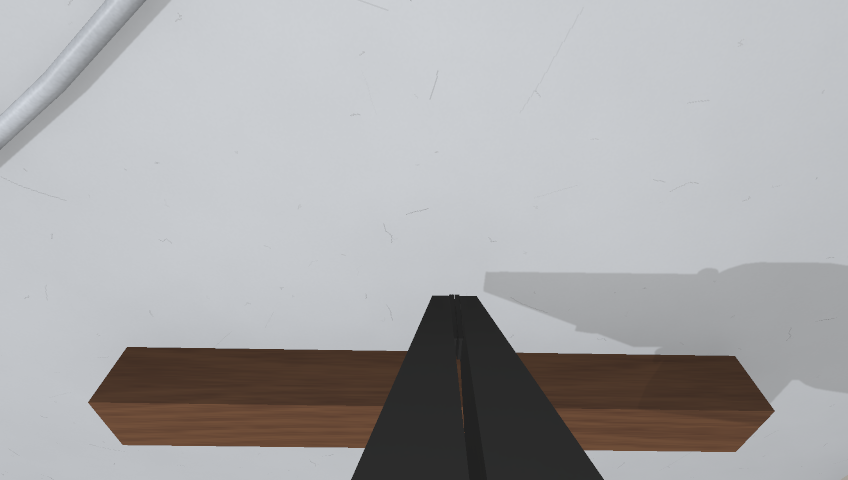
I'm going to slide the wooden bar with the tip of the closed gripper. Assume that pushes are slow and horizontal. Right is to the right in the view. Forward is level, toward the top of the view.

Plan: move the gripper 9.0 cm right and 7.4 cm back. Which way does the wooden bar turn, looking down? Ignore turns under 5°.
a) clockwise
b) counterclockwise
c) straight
a

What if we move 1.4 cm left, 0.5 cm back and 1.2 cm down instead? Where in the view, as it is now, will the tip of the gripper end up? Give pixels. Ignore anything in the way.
[409, 287]

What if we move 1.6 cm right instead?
[505, 304]
